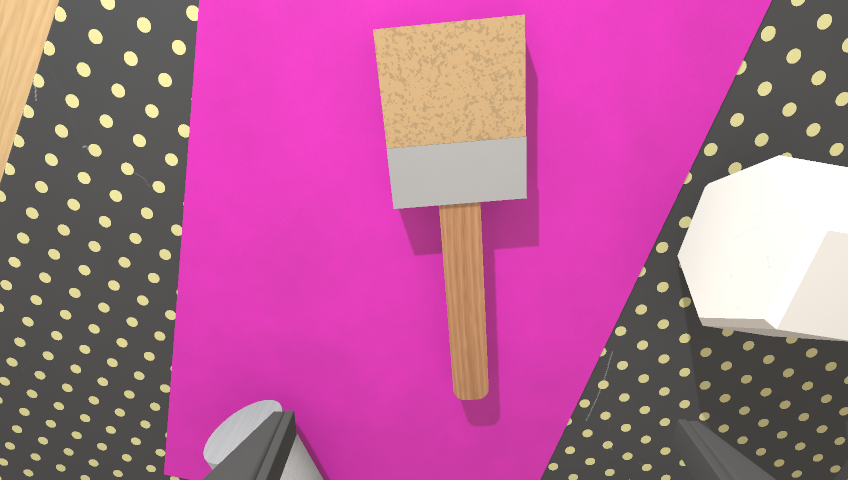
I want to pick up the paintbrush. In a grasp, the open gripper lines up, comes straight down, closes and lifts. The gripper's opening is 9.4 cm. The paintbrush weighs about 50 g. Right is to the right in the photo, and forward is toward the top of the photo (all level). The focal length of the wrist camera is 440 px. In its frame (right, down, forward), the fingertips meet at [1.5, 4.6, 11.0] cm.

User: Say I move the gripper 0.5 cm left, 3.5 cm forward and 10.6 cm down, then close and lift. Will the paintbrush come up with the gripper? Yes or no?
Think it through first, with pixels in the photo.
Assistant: Open fingertips: [344, 185] and [554, 189]
Their height above the table: 0.4 cm
Way in: clear.
The fingers overlap it by 0.9 cm from their tips.
Width at the pads: 5.8 cm
Once gripped, the pads press on it head-on.
Weight: about 50 g
Center of mass: [458, 191], 0.2 cm horizontally from the middle of where it's gripped
The pads can hold that.
Answer: Yes
